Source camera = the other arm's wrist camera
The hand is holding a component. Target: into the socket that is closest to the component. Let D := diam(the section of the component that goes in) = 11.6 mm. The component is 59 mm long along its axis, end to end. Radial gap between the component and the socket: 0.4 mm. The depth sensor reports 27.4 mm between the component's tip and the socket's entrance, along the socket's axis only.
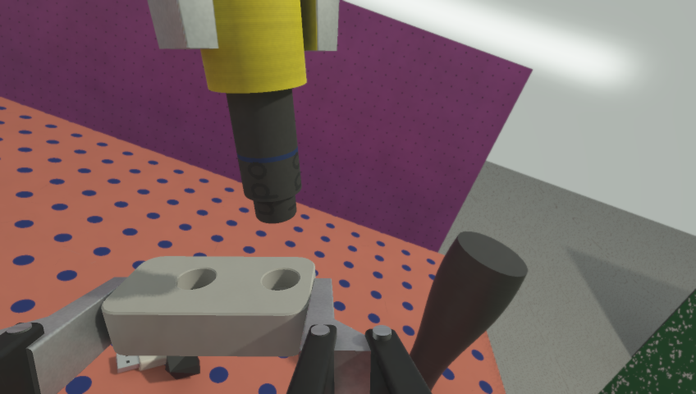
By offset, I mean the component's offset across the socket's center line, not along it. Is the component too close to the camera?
Yes.
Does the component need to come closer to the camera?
No.
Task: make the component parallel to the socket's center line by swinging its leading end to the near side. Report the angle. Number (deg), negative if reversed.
5
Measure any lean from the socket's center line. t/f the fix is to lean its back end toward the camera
false
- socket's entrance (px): (280,278)
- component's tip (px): (276,213)
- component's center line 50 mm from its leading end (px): (249,18)
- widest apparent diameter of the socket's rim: 37 px
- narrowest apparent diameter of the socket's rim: 21 px
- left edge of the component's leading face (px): (257,216)
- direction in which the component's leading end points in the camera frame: [0.03, 0.89, 0.45]
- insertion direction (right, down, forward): [-0.01, 0.93, 0.37]
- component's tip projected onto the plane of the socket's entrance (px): (282,293)
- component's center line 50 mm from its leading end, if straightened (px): (262,19)
